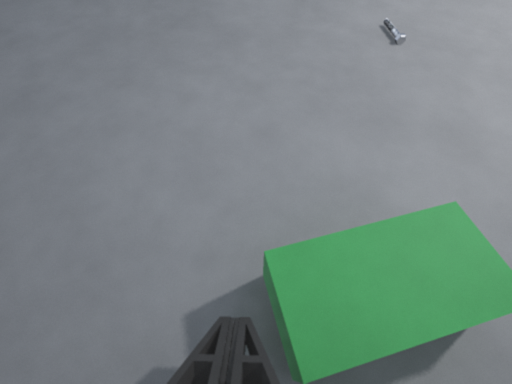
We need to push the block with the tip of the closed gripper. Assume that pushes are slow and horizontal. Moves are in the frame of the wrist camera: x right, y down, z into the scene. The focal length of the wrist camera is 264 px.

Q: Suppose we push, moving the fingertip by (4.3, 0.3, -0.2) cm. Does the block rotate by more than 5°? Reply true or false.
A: true
